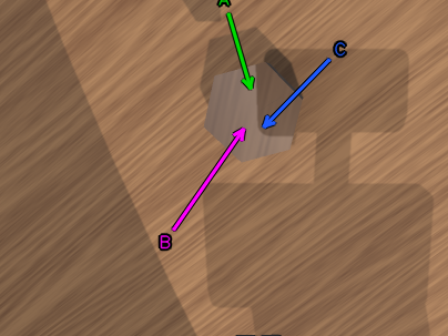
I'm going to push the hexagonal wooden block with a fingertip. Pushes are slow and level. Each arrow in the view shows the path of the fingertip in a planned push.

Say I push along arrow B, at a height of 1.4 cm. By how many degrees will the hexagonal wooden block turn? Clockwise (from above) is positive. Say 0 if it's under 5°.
0
